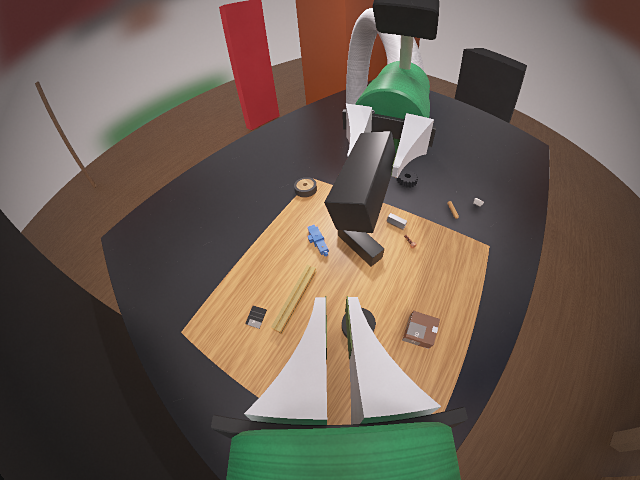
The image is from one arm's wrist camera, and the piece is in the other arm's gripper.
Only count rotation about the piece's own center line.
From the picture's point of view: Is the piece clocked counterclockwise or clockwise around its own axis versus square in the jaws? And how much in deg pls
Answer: counterclockwise, 15°
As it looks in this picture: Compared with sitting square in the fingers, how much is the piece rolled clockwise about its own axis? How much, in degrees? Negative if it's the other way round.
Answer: -15
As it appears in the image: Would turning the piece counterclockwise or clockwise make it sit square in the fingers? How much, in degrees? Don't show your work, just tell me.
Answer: clockwise, 15°
